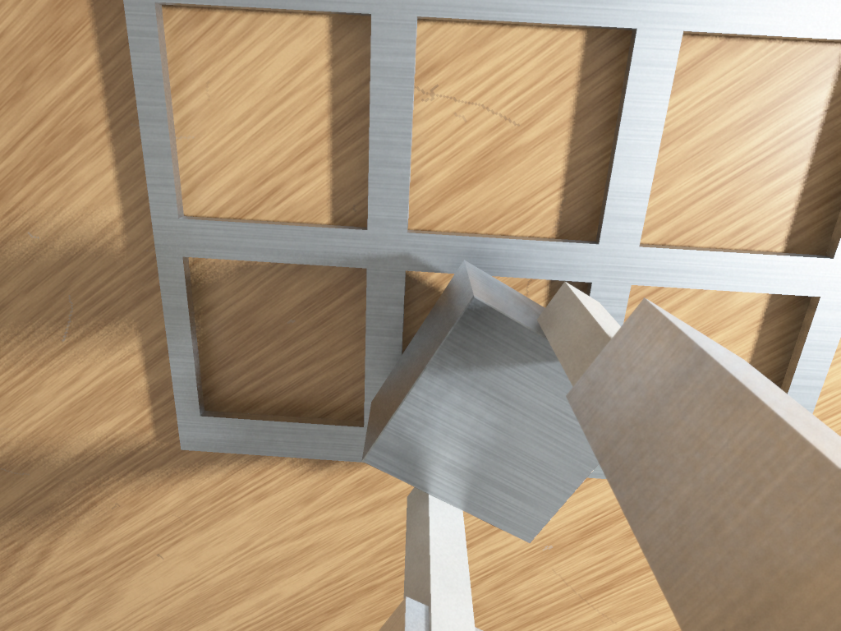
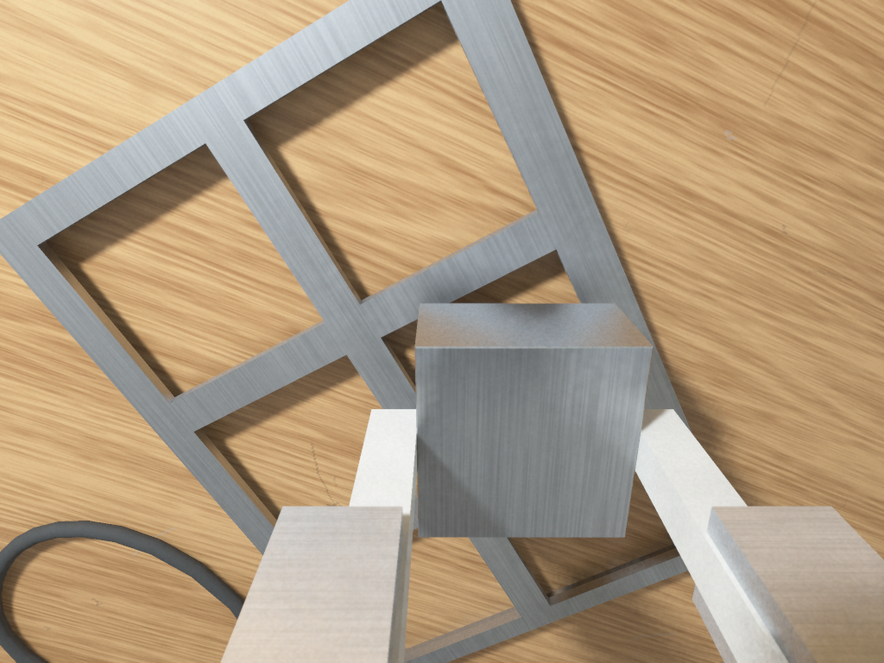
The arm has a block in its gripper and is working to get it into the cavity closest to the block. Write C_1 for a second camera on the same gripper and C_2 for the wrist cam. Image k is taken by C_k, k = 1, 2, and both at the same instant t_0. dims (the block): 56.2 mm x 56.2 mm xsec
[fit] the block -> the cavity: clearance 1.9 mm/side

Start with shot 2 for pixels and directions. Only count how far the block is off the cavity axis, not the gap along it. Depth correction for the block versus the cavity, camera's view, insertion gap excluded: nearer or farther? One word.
nearer
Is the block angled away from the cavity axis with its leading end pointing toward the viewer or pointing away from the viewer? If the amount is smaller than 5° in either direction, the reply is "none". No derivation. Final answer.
none
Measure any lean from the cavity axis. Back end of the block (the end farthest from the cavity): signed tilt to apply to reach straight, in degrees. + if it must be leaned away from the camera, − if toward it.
2.2°
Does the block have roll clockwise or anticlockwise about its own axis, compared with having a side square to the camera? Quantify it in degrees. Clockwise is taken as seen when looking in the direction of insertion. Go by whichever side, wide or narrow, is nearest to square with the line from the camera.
15.1° clockwise
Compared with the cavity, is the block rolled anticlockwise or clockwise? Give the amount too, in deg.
28.0° clockwise
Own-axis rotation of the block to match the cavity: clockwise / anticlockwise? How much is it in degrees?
28.0° anticlockwise
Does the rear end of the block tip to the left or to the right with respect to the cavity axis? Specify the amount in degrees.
0.5° left
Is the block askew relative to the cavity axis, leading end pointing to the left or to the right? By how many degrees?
0.5° right
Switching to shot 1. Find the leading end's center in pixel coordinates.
(490, 375)
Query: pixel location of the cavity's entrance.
(489, 360)
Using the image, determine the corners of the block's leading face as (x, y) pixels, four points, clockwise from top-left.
(463, 259), (613, 348), (512, 474), (371, 401)
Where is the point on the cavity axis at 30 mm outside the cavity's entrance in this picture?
(497, 406)
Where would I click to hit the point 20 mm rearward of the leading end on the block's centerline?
(498, 407)
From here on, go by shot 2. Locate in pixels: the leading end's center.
(512, 390)
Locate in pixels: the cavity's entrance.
(508, 371)
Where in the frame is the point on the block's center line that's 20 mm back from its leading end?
(521, 424)
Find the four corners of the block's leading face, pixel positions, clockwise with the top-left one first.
(419, 303), (615, 303), (595, 468), (422, 468)
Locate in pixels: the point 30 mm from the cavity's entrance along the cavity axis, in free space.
(521, 422)
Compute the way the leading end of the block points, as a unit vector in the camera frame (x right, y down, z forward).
[0.00, -0.37, 0.93]
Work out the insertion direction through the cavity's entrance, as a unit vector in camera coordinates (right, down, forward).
[-0.02, -0.40, 0.92]
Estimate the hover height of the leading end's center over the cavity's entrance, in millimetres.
11.3
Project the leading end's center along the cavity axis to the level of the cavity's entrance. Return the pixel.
(508, 373)
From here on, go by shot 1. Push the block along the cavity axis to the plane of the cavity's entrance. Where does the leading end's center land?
(487, 360)
